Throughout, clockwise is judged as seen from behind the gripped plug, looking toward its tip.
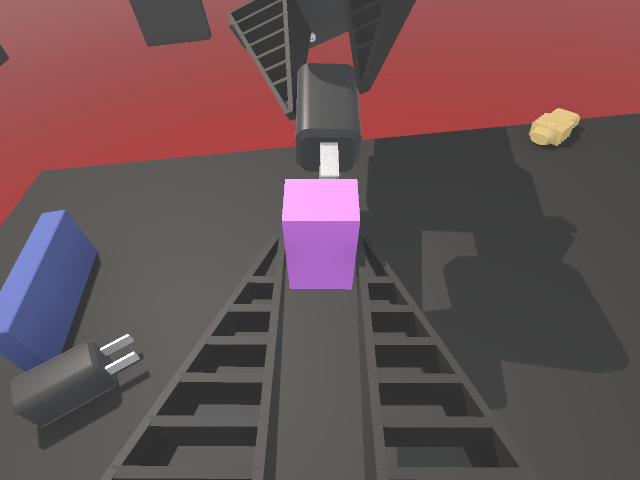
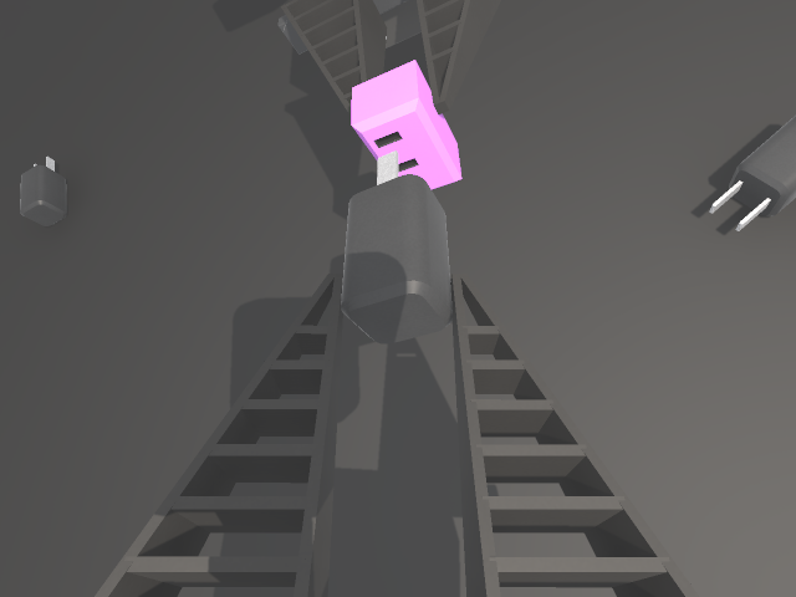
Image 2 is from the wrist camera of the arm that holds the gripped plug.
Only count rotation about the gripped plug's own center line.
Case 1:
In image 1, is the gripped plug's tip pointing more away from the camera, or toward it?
Toward
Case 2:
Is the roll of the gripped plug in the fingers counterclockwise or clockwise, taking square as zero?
Counterclockwise
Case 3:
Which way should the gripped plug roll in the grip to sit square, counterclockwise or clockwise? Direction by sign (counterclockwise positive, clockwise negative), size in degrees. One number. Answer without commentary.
-27
